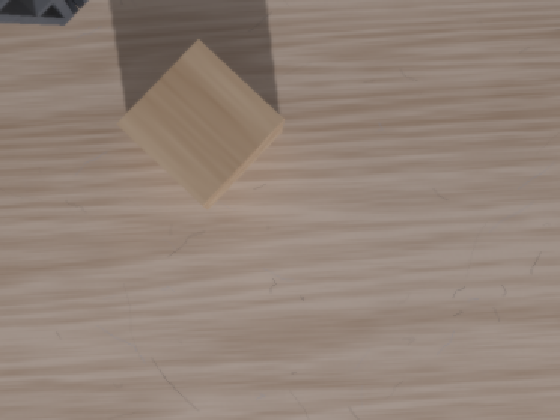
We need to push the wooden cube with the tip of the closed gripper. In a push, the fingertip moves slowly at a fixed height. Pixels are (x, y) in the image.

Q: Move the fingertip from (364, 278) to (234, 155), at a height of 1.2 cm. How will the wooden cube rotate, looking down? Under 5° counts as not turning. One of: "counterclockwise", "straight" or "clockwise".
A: straight
